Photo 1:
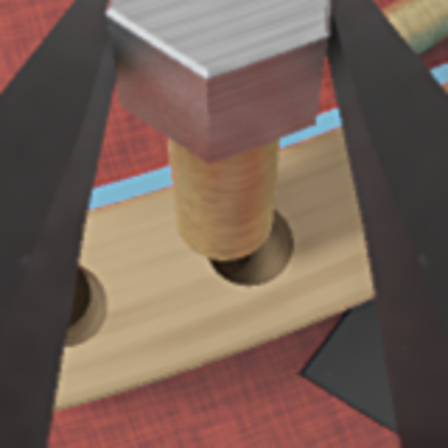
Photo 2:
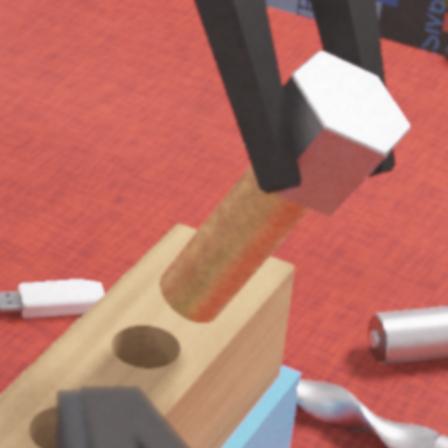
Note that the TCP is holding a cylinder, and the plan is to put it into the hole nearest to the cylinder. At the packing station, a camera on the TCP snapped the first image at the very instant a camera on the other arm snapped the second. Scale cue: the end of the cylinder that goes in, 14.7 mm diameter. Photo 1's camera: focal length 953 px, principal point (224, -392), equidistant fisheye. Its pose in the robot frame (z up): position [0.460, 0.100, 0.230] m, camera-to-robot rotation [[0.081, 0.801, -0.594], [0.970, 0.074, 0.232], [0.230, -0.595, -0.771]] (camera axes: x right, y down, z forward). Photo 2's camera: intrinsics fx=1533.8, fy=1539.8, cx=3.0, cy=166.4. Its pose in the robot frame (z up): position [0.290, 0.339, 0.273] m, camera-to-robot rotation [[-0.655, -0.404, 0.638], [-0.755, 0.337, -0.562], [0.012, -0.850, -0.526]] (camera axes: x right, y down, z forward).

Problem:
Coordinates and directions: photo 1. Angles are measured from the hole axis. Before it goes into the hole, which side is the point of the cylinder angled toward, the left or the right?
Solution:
It's angled toward the right.

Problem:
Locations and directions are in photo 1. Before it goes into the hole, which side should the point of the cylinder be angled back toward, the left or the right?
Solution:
It should be angled back toward the left.

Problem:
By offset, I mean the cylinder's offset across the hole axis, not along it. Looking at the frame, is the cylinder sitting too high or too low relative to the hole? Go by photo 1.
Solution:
Too high

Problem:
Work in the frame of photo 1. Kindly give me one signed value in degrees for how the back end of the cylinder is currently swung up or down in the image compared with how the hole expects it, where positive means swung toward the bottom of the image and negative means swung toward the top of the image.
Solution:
-24°

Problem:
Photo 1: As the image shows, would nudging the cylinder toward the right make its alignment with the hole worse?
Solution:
No

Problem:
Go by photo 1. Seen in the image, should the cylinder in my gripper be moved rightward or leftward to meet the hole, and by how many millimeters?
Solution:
Rightward, 7 mm
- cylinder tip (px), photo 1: (223, 217)
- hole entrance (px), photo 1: (249, 243)
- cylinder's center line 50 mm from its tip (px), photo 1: (223, 35)
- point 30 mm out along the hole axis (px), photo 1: (306, 244)
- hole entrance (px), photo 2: (145, 346)
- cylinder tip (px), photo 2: (189, 295)
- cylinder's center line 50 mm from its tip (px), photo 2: (320, 139)
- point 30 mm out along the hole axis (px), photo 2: (154, 230)
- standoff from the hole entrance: 13 mm
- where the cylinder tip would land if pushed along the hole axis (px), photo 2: (185, 344)
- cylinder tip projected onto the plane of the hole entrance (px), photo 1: (205, 219)
